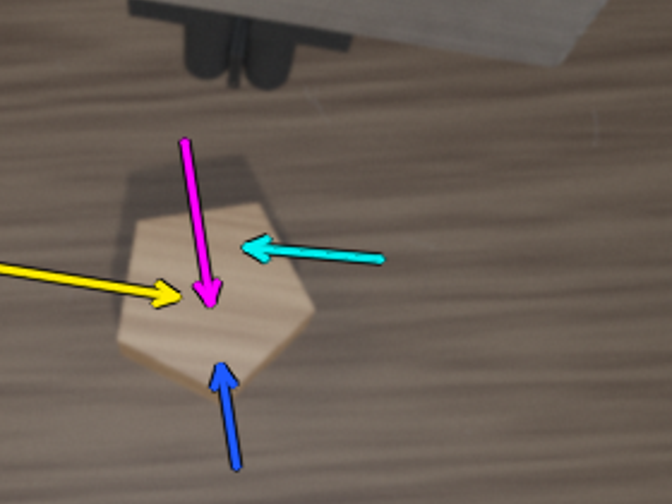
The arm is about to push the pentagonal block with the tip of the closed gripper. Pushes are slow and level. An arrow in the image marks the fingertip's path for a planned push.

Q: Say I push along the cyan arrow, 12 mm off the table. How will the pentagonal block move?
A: It slides, and turns counterclockwise by about 25° (seen from above).
